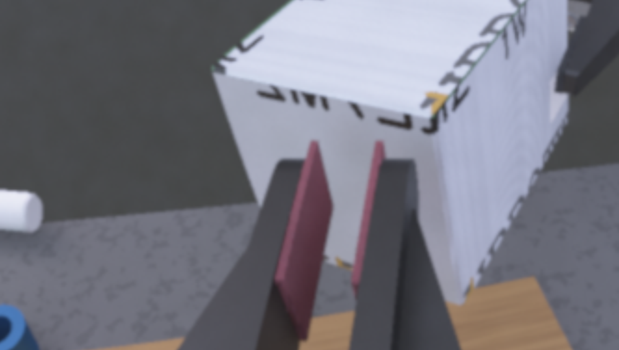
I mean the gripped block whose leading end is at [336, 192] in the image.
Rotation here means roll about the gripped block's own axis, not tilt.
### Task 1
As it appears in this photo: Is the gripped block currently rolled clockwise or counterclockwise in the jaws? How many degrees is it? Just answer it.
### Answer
7 degrees counterclockwise
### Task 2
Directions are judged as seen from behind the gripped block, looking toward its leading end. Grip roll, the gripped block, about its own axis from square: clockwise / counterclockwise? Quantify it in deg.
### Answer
7 degrees clockwise
